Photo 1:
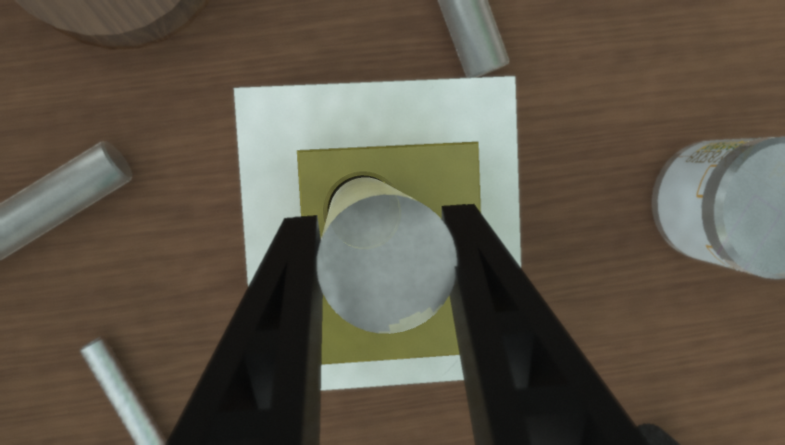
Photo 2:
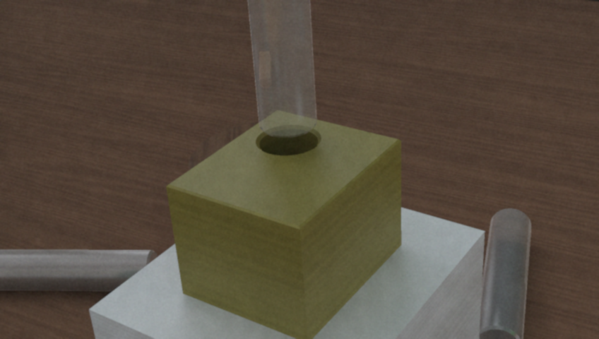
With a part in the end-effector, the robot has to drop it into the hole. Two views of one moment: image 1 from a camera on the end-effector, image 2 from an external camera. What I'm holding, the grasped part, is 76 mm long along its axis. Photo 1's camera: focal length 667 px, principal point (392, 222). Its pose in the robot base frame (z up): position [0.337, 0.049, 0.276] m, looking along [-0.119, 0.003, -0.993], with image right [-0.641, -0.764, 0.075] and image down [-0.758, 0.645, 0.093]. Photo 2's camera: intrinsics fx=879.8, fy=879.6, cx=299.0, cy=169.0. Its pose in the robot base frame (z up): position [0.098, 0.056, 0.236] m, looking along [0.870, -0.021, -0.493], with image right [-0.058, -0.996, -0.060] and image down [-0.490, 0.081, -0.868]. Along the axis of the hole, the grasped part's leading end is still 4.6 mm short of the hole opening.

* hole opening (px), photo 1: (363, 211)
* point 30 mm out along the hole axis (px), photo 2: (281, 42)
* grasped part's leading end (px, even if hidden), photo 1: (365, 213)
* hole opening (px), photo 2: (288, 139)
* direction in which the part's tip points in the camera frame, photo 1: [-0.07, -0.09, 0.99]
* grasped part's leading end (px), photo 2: (288, 125)
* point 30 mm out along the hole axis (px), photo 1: (368, 223)
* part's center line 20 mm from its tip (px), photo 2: (283, 60)
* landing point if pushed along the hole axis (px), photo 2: (289, 139)
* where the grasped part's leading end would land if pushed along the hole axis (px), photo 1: (364, 211)
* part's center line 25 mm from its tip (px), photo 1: (369, 223)
